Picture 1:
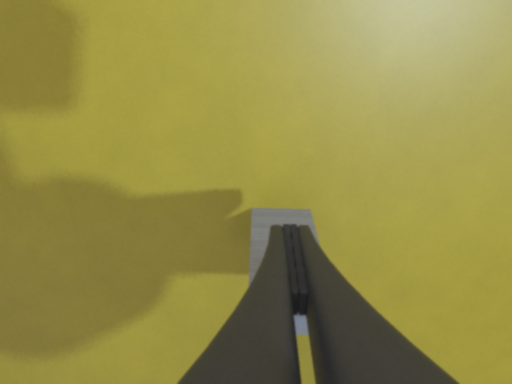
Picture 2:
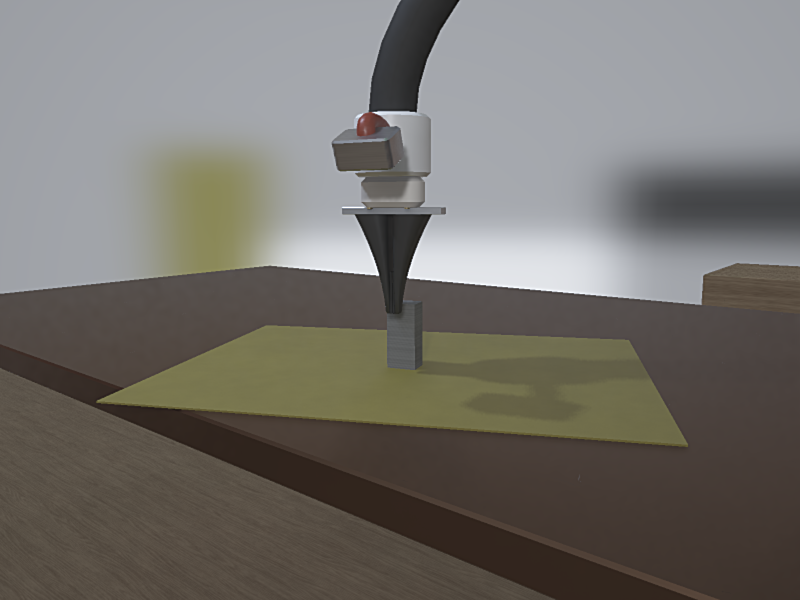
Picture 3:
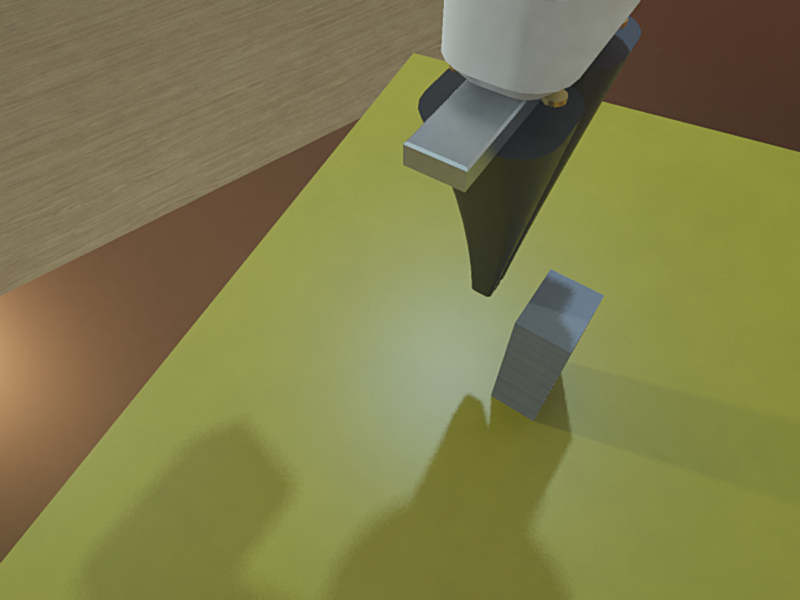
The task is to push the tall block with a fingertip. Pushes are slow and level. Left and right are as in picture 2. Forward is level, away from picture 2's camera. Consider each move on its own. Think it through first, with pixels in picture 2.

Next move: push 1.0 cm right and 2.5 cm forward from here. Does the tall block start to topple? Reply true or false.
Center of mass: (404, 334)
Path: (393, 313) to (404, 308)
The push is 5.5 cm up, and the edge of the base is 1.0 cm past the center of mass.
Tipping takes table friction over about 0.2, and most tables have more.
Answer: true

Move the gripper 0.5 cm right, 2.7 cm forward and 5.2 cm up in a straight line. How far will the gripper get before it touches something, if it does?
Path of the gripper's tip: (393, 313) to (399, 251)
Height above the table: 5.5 cm to 10.7 cm
Nothing is in the way.
Answer: All the way

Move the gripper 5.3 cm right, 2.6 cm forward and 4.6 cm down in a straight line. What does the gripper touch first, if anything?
Path of the gripper's tip: (393, 313) to (451, 356)
Height above the table: 5.5 cm to 0.9 cm
After 1.9 cm, a finger hits the tall block at (414, 304).
Answer: The tall block
